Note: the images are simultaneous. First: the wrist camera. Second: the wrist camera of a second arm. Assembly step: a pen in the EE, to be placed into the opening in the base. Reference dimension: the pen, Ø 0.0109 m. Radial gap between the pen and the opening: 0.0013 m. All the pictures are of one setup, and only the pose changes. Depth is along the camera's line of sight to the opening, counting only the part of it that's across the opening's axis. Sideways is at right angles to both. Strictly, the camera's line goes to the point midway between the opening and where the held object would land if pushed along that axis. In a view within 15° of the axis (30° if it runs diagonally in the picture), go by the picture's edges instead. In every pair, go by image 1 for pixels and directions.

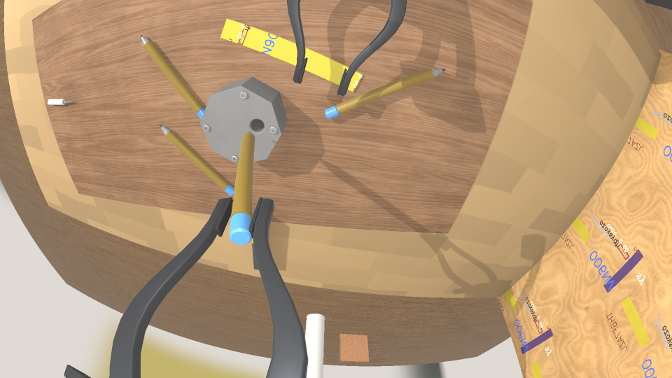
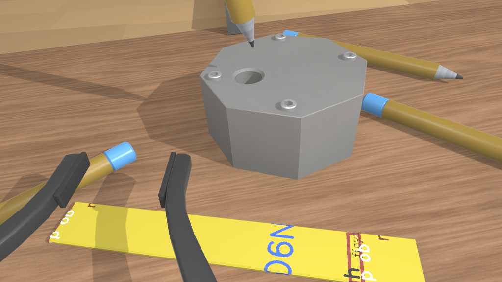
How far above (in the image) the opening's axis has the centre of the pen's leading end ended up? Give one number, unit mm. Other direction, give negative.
1.1

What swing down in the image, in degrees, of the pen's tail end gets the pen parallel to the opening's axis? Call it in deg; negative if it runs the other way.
2

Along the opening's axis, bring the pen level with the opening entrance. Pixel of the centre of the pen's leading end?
(254, 125)

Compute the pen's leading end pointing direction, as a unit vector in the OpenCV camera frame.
[-0.25, -0.56, 0.79]

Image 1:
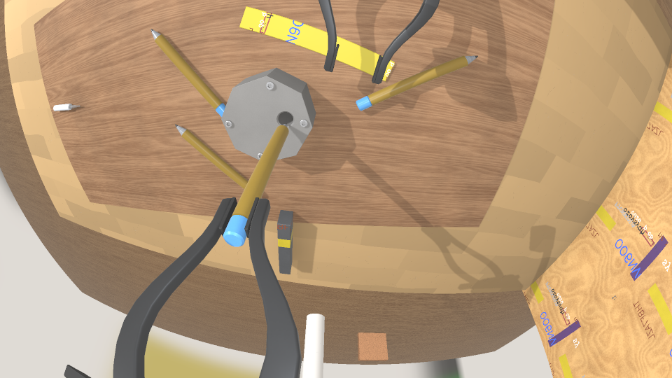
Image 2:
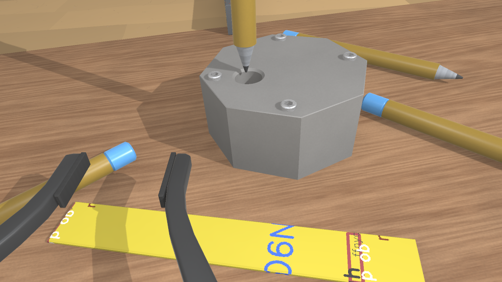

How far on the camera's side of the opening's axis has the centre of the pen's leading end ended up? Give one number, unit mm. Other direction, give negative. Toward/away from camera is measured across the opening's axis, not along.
-3.2

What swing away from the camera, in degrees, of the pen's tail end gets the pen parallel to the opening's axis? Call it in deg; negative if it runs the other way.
-1

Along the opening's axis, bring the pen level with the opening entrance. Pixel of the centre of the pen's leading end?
(286, 123)

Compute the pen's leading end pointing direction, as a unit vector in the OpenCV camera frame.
[0.04, -0.62, 0.79]

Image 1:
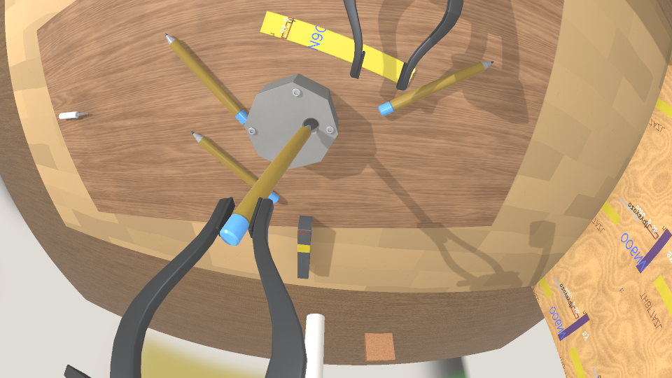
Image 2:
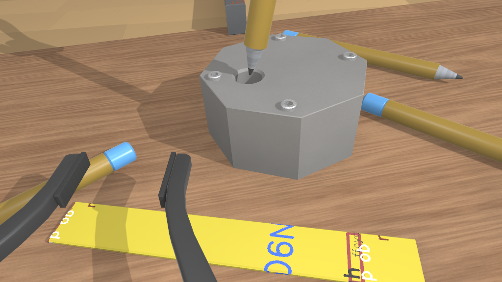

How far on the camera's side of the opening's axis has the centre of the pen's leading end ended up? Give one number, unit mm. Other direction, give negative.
1.6

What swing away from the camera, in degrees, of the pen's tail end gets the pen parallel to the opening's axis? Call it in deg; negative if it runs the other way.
-4

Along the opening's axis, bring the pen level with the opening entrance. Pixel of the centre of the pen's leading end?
(310, 124)

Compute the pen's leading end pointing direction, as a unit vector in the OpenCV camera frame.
[0.22, -0.60, 0.77]
